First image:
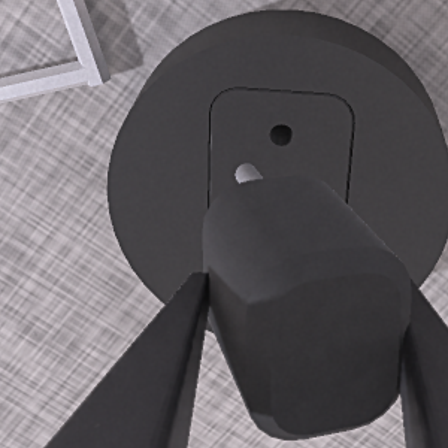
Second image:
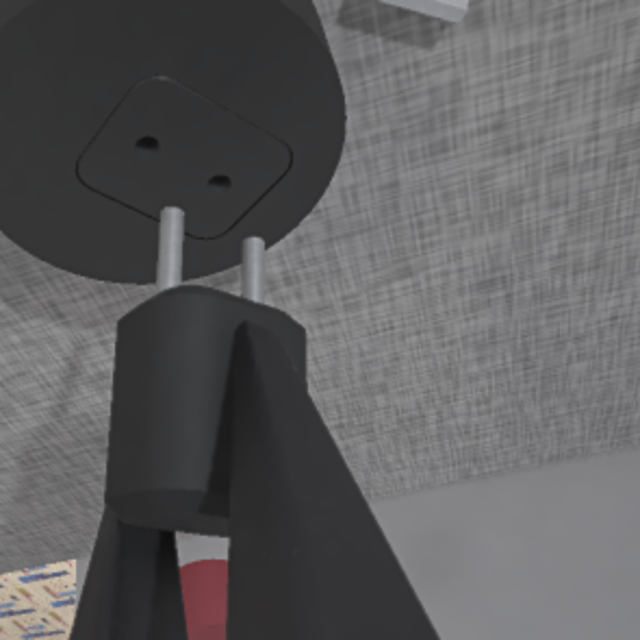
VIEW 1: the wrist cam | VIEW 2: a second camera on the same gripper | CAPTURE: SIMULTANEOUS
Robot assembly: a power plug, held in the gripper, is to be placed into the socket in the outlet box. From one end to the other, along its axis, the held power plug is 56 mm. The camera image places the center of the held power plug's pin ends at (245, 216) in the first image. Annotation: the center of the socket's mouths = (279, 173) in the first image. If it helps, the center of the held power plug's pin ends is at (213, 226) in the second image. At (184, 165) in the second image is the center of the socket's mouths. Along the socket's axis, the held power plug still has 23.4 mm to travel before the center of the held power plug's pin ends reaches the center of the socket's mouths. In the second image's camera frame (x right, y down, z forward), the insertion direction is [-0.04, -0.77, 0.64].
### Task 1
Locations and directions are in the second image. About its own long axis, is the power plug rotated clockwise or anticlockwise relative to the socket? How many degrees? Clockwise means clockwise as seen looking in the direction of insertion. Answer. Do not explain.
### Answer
2.1° anticlockwise
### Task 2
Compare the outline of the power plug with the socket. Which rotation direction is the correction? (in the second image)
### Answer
Clockwise
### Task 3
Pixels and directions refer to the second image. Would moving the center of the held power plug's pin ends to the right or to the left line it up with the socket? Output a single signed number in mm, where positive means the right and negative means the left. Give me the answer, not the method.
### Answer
-4.4
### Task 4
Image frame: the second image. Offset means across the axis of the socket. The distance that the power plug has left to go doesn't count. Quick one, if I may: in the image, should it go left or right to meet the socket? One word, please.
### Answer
left
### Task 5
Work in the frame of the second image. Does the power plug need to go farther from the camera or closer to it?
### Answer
Farther from the camera, by 3.8 mm.
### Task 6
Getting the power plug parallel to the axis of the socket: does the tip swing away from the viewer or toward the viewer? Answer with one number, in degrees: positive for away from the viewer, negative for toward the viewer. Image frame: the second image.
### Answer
17.5
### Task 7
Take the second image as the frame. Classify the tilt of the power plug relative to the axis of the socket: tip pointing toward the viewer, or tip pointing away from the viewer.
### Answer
Toward
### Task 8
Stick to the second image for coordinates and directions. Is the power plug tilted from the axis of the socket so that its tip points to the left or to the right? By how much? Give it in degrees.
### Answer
8.0° right
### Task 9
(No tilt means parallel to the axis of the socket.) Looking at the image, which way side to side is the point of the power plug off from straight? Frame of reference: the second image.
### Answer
Right
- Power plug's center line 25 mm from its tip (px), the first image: (279, 268)
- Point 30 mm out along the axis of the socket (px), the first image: (272, 237)
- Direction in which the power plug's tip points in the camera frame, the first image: [-0.34, -0.33, 0.88]
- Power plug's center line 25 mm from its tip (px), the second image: (210, 350)
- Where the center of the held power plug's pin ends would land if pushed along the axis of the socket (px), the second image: (203, 148)
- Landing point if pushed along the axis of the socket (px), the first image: (254, 169)
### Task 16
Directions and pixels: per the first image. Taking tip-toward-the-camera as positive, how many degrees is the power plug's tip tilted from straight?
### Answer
-7.5 degrees
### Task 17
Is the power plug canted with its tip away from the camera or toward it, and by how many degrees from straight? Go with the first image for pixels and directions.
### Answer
Tip away from the camera, 7.5°
